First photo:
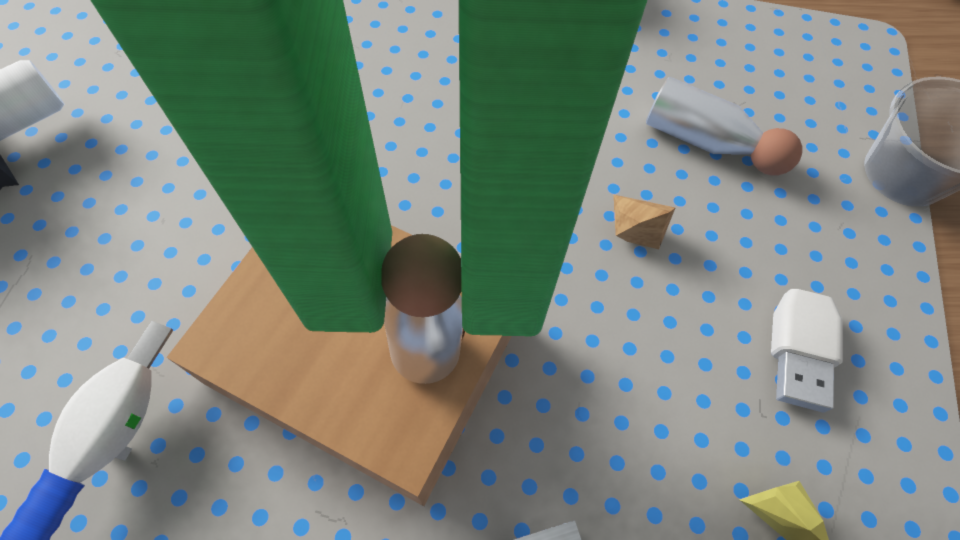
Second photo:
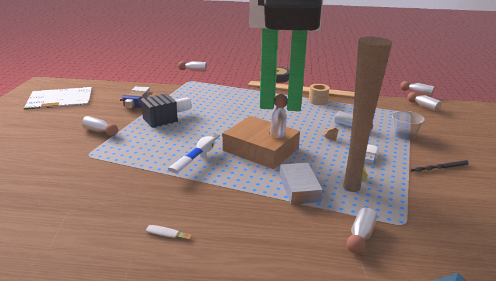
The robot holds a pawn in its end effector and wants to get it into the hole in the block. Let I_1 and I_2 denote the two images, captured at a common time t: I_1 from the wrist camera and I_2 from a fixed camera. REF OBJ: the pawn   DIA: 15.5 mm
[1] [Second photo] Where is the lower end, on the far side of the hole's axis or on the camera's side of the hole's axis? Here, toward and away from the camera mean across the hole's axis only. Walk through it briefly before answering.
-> The second photo: lower end at (277, 135), hole at (277, 133)
The first photo: lower end at (425, 350), hole at (426, 324)
Let g be the gap along the axis, d the offset away from the second photo's camera, and s the offset to the right in the second photo
s ≈ -0.3 mm
In the second photo it looks -2.0 mm out along the axis: 0.89 g + 0.46 d = -2.0
In the first photo it looks -5.7 mm out along the axis: 0.37 g + 0.92 d - 0.13 s = -5.7
Solving: g = 1.2 mm, d = -6.7 mm
So: camera's side
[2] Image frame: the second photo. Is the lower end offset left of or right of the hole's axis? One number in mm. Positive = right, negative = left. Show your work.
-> Lower end at (277, 135), hole at (277, 133)
Gap along the axis ≈ 1.2 mm
Pushed straight in, it lands at (277, 136)
Its miss has a component of 0.3 px left
Scale that way ≈ 0.96 px/mm
Offset = 0.3 / 0.96 = 0.3 mm
So: -0.3
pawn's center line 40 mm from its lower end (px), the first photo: (422, 271)
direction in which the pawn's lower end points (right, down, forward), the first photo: [-0.07, 0.44, 0.89]
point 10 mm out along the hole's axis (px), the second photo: (278, 124)
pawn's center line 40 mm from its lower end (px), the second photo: (281, 99)
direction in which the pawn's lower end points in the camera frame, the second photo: [-0.06, 0.87, 0.49]
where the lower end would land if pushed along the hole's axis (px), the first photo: (425, 352)
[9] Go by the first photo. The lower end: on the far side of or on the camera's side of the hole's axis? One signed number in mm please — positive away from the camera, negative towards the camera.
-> -6.6
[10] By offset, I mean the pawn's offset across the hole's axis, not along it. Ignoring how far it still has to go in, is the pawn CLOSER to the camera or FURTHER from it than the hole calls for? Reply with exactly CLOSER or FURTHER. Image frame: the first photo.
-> CLOSER
